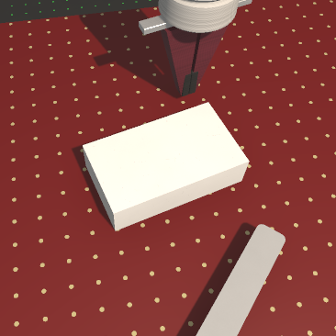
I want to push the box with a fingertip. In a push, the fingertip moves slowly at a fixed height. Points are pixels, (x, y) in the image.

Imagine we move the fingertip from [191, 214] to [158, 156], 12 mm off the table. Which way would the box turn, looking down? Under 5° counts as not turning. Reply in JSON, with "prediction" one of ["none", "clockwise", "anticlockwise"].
{"prediction": "none"}
